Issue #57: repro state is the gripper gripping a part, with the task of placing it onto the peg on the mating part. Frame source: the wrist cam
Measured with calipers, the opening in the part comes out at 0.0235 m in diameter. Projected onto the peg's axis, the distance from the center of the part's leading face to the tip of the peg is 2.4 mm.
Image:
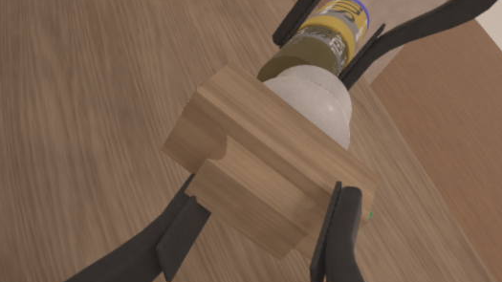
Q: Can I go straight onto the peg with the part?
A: No. Move the part 6 mm left and 5 mm up in the image. Then guide it straight on.
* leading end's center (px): (308, 106)
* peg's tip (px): (289, 90)
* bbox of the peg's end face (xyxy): [255, 55, 324, 123]
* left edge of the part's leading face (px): (267, 106)
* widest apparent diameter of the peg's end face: 71 px
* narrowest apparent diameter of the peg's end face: 65 px
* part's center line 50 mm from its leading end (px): (255, 194)
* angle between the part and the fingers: 2 deg
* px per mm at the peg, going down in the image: 2.9
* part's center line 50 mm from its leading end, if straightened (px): (259, 191)
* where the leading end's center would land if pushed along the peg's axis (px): (310, 103)
